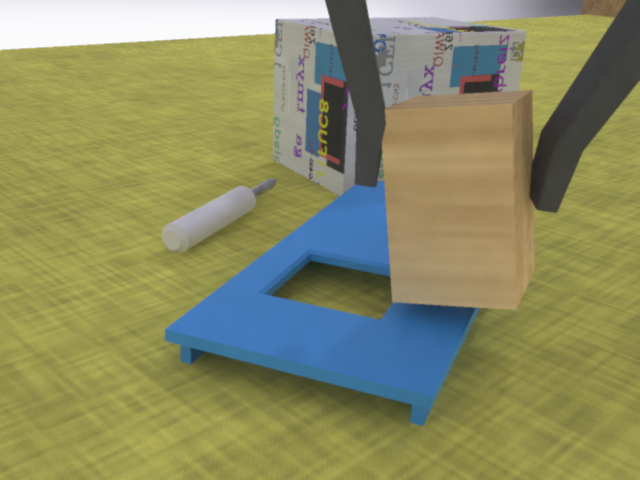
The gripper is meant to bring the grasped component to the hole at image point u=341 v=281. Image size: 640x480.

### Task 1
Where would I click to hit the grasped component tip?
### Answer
(466, 285)
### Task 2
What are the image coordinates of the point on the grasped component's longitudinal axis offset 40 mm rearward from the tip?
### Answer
(460, 136)
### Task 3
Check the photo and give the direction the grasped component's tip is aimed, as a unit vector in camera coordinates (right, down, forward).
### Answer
[0.09, 0.96, 0.26]
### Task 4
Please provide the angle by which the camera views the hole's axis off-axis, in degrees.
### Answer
65.6°
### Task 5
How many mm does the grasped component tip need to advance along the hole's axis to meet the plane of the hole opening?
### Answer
5.6 mm
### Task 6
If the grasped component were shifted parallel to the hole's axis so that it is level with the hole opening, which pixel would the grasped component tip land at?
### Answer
(463, 304)
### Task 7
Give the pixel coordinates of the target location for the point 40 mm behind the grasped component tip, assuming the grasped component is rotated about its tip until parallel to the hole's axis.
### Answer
(484, 139)
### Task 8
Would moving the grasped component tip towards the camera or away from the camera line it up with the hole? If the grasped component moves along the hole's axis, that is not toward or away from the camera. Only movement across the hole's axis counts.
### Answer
Away
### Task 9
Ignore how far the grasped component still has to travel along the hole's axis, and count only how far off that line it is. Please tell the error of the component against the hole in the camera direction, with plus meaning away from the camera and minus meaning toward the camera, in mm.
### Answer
-7.5 mm
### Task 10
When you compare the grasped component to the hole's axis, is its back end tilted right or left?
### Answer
Left
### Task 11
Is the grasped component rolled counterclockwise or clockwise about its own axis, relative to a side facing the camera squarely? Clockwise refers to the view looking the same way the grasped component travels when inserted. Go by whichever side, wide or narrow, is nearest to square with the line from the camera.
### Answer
Clockwise
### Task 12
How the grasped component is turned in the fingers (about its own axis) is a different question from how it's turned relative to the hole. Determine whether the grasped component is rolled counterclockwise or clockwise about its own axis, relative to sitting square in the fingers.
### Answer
Clockwise
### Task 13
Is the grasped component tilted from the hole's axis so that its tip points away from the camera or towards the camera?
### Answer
Towards
